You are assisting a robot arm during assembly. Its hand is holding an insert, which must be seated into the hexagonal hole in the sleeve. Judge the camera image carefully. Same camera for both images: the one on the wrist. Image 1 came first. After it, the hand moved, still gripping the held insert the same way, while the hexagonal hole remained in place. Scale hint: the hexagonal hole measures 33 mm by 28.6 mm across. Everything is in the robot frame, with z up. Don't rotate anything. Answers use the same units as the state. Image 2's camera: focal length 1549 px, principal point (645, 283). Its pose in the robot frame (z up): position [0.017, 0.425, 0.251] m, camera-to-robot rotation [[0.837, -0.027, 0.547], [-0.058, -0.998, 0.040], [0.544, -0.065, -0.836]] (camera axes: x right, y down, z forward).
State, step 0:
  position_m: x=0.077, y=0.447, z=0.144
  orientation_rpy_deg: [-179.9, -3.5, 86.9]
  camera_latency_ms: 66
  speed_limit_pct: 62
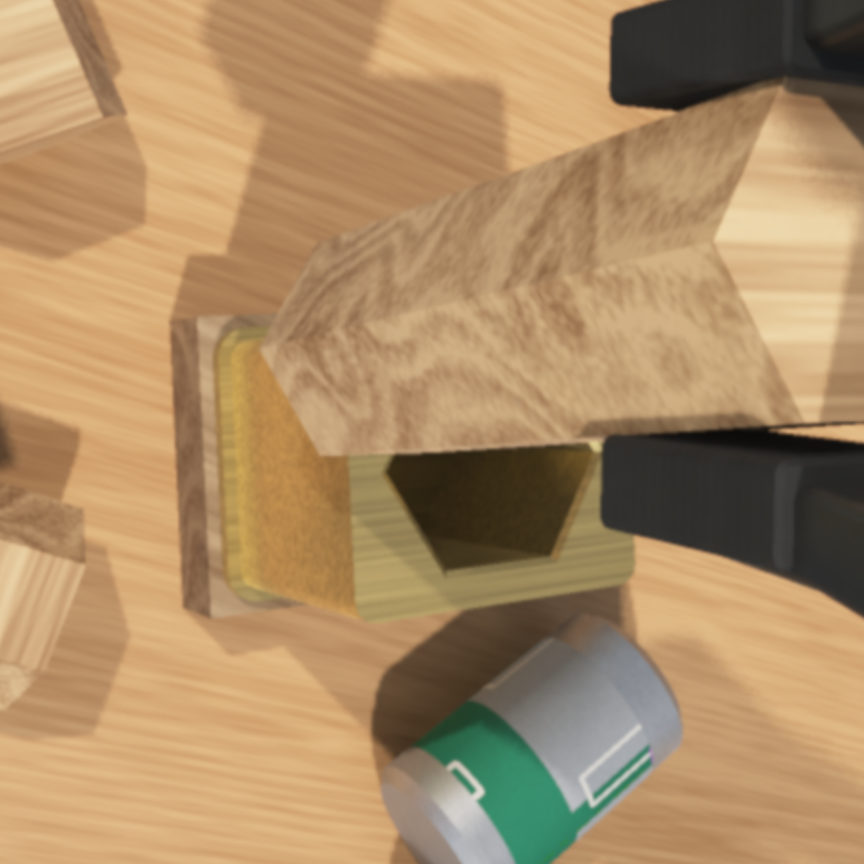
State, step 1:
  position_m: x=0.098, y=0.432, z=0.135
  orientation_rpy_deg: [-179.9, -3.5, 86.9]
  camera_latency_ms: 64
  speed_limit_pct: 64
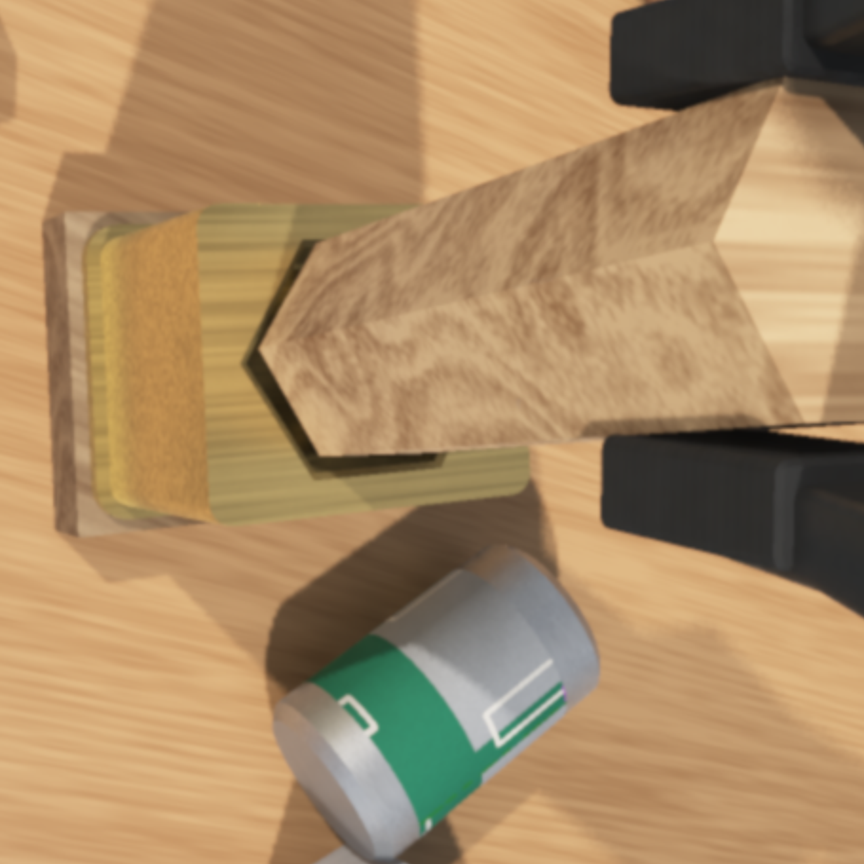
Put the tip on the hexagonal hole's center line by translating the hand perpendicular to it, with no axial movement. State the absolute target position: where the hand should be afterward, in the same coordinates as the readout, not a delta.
x=0.098, y=0.431, z=0.135
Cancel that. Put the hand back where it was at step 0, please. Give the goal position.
x=0.077, y=0.447, z=0.144
